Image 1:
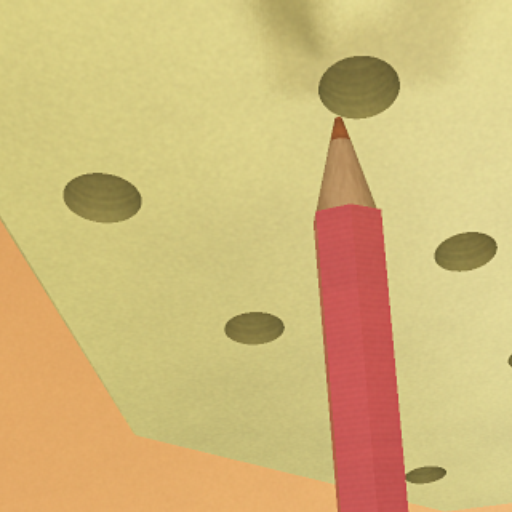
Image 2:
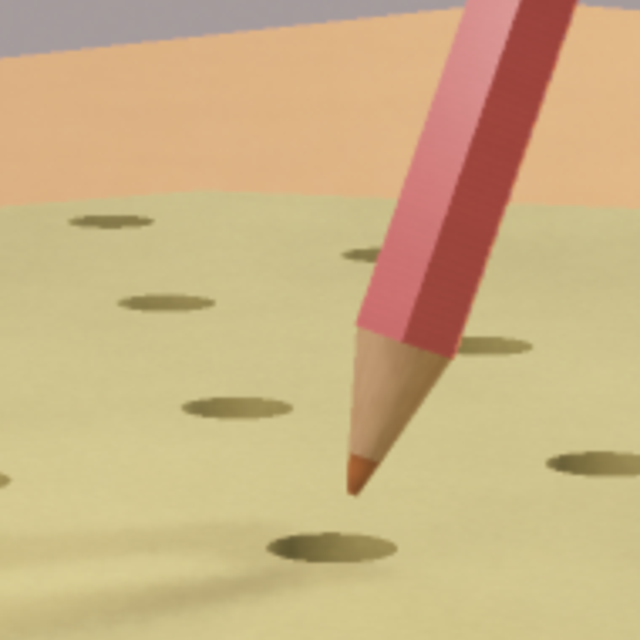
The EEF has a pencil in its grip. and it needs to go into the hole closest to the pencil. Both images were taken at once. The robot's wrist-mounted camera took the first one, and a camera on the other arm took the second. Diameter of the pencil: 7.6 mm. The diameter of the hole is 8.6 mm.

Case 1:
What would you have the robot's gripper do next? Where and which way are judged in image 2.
Tilt the pencil's rear end 19° left and 9° toward the camera, pivoting on its leading end. Shift the pencil 1 mm left and 2 mm away from the camera. Then guide it straight in.
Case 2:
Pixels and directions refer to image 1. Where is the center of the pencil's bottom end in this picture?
[338, 118]
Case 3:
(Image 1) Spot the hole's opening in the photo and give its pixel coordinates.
[359, 88]
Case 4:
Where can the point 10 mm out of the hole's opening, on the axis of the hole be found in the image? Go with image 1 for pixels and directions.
[369, 161]
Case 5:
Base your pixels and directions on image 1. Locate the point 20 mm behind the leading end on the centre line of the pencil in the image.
[354, 308]
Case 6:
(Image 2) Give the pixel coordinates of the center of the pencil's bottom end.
[351, 495]
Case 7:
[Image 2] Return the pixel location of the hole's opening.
[332, 547]
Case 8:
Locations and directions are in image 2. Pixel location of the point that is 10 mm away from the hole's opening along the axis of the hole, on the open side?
[333, 397]
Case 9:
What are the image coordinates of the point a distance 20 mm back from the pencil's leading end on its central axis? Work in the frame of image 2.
[453, 202]
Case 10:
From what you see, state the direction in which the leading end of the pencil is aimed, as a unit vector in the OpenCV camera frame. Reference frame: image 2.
[-0.33, 0.94, -0.01]
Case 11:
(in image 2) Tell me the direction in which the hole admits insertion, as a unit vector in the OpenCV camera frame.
[0.00, 0.99, 0.15]
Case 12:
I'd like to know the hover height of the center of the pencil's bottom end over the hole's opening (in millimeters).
4
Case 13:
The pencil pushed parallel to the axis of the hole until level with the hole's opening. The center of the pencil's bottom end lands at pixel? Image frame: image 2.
[351, 556]
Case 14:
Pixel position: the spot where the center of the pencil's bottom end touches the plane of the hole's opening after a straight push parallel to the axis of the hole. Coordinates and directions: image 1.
[334, 90]
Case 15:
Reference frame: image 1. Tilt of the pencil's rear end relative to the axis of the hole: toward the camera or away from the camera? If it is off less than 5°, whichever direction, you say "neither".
away
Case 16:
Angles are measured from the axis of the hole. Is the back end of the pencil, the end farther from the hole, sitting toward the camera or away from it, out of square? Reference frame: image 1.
Away from it
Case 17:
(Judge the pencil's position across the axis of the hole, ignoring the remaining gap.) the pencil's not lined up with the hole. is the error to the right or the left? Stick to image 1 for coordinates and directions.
to the left
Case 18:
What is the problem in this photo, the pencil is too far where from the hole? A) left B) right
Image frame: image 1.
A
